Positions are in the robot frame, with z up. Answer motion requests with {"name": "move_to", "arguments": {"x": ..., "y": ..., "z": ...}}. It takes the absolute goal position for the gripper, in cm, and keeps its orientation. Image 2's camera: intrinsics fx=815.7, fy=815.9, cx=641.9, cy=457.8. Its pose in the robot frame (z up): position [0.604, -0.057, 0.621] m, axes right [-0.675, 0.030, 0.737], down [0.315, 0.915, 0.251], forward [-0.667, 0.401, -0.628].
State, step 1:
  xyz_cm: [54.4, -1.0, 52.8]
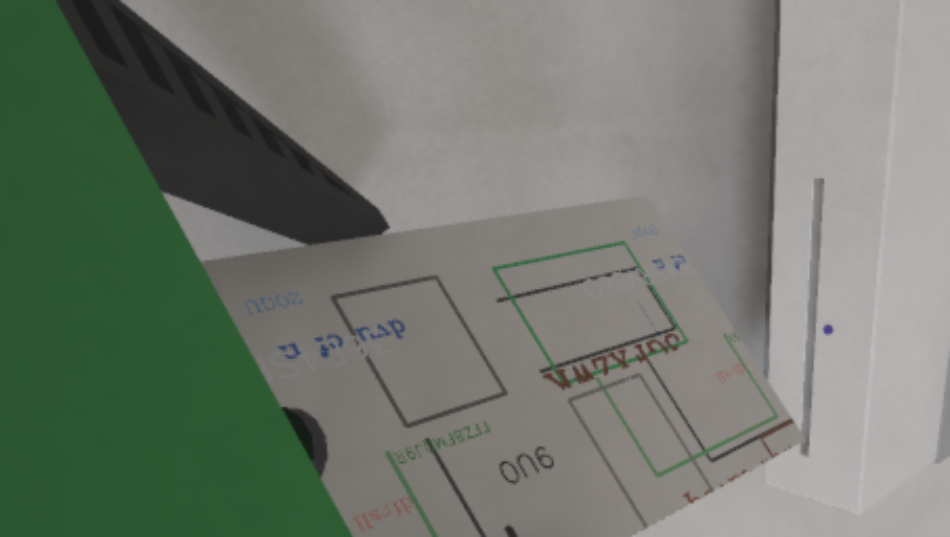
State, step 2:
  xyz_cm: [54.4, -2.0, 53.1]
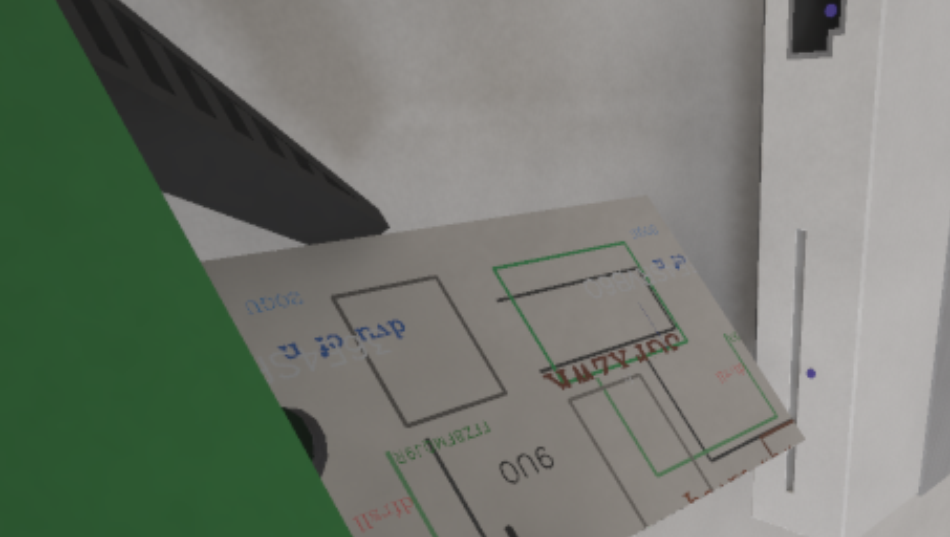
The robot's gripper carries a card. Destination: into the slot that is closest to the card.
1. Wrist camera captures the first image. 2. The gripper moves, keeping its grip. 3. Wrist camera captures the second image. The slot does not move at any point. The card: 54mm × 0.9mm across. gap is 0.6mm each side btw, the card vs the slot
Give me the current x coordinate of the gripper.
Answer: 54.4 cm
